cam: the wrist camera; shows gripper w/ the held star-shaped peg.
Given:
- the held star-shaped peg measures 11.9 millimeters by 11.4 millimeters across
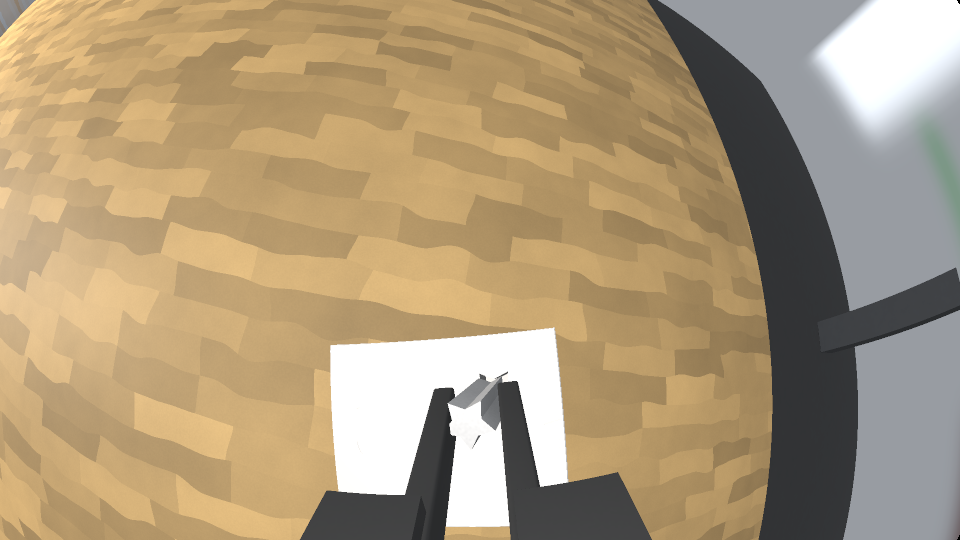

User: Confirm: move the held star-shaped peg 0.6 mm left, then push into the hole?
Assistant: No. That move goes the wrong way. Tilt the held star-shaped peg's tail end 4° right and 10° up in the image, pivoting on its tip. Move the held star-shaped peg 0.6 mm right. Then guide it straight in.

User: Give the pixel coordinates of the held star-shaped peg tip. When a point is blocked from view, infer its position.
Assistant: (492, 392)

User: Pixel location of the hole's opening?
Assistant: (495, 392)

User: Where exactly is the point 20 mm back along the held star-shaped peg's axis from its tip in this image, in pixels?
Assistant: (479, 409)

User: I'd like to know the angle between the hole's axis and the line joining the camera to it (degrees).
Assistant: 6

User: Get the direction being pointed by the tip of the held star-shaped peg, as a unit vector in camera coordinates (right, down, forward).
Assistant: [0.21, 0.13, 0.97]

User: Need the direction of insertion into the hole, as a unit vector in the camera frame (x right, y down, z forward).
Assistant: [0.14, 0.31, 0.94]

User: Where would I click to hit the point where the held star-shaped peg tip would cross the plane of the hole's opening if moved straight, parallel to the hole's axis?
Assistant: (493, 392)
